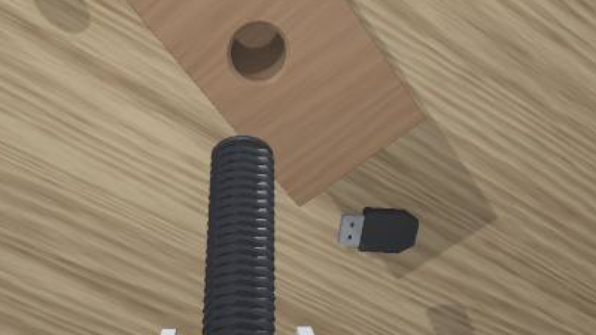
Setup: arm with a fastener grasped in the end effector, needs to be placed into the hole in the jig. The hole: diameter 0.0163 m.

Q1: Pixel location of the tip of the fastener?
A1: (242, 155)

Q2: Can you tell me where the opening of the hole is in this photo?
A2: (258, 54)

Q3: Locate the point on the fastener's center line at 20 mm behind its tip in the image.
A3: (241, 221)

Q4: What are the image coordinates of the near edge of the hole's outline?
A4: (256, 25)

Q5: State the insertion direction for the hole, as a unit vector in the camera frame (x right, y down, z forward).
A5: [-0.01, -0.56, 0.83]

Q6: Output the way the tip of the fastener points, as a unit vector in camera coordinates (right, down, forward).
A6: [0.02, -0.87, 0.49]

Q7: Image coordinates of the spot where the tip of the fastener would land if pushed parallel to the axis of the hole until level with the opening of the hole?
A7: (240, 98)

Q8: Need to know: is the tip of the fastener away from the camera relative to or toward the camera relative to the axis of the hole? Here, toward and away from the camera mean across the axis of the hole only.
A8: away

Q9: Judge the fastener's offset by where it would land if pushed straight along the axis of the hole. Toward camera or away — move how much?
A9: 12 mm toward the camera.

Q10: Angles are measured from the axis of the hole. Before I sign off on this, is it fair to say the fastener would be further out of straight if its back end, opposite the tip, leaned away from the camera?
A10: Yes

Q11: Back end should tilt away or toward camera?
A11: toward

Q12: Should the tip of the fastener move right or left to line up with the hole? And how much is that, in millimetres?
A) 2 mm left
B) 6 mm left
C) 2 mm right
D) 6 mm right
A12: D

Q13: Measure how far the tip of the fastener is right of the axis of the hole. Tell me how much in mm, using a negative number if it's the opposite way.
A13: -6
